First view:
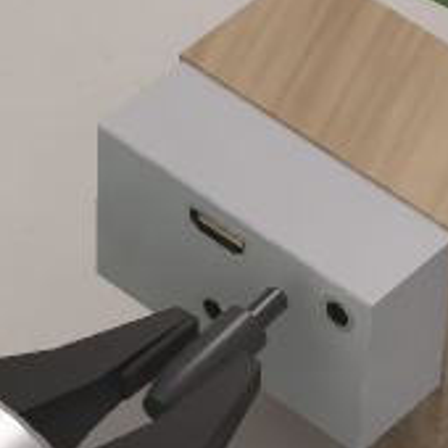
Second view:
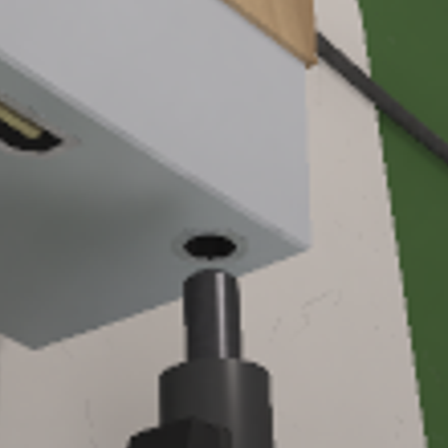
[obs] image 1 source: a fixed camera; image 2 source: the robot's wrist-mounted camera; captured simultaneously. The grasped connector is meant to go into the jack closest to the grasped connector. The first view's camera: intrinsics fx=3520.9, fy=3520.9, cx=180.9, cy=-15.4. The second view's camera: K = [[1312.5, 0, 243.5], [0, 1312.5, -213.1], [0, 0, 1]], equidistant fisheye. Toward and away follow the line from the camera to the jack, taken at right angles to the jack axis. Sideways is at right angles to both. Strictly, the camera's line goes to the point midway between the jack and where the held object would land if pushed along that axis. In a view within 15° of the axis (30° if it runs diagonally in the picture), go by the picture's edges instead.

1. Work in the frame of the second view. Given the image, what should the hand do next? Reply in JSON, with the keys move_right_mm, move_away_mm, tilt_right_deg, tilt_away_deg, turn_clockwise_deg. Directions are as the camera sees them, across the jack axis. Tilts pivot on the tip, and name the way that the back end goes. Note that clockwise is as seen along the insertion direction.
{"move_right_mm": -0.2, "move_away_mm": 10.1, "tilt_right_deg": -3, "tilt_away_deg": -3, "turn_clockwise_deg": 0}
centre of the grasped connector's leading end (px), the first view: (279, 296)
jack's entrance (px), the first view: (337, 314)
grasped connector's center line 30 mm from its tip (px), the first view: (184, 385)
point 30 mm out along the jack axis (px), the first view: (236, 397)
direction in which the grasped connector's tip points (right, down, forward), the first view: [0.62, -0.51, 0.59]
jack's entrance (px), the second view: (209, 246)
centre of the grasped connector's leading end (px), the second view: (210, 276)
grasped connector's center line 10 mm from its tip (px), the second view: (214, 368)
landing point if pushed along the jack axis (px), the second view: (212, 199)
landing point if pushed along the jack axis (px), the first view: (310, 271)
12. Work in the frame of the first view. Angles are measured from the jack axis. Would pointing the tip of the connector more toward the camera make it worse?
No
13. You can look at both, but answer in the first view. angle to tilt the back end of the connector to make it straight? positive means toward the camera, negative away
-2°
